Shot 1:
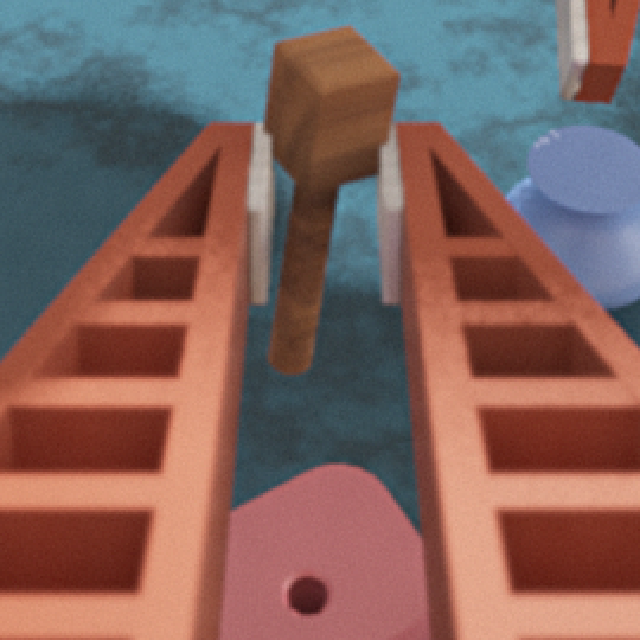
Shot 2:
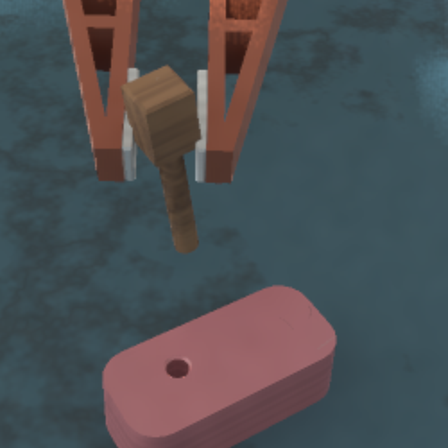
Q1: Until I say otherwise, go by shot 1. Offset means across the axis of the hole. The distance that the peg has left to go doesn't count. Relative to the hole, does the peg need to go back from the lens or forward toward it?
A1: Forward toward the lens, 2 mm.

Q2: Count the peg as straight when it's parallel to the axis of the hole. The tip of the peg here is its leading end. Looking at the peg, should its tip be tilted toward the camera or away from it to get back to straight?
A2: away

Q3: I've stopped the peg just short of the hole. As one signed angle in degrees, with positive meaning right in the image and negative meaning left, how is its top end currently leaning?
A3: 8°

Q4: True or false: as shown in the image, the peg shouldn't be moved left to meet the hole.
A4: True

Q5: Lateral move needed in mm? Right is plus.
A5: 1 mm

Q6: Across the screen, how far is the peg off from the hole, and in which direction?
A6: 1 mm to the left
